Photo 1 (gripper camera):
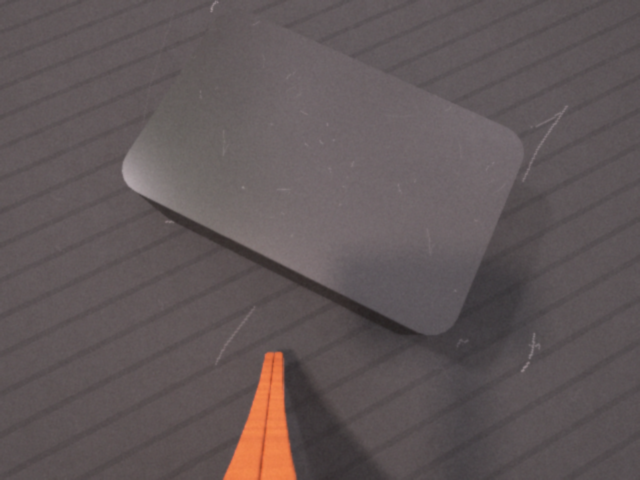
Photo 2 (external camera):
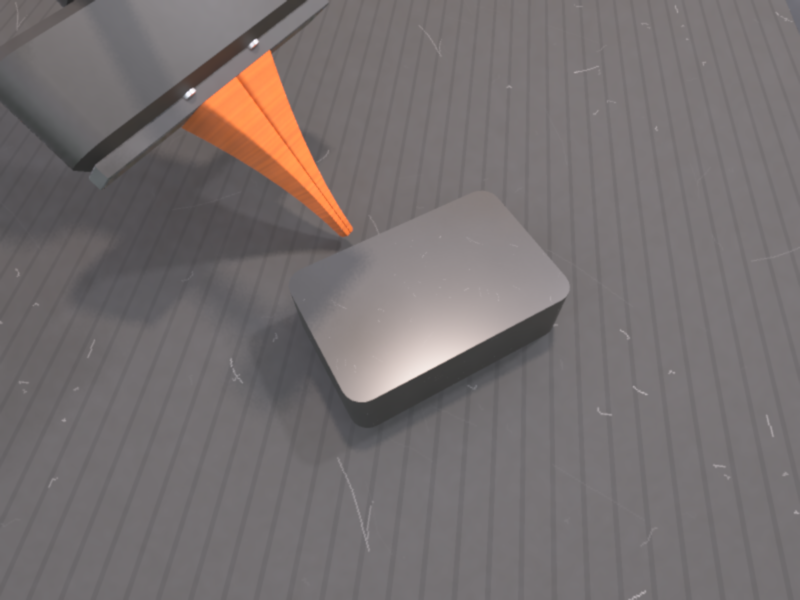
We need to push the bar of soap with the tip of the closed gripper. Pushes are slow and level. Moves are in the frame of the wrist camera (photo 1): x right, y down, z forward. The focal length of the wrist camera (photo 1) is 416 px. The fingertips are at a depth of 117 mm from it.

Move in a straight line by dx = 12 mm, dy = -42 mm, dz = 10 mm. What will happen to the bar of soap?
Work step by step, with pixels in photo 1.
The push goes from (275, 357) to (318, 210).
In photo 1, it goes mostly up.
The center of mass is at (324, 177). Projected to the push's height, it's at (323, 185).
The push's line passes through the center of mass.
Pushing up, through the center of mass, slides it with almost no turn.
Answer: It slides along with almost no turn.

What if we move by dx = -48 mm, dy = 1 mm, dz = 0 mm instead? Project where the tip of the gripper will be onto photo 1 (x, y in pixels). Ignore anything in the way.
(104, 359)

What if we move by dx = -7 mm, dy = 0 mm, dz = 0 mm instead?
(251, 357)
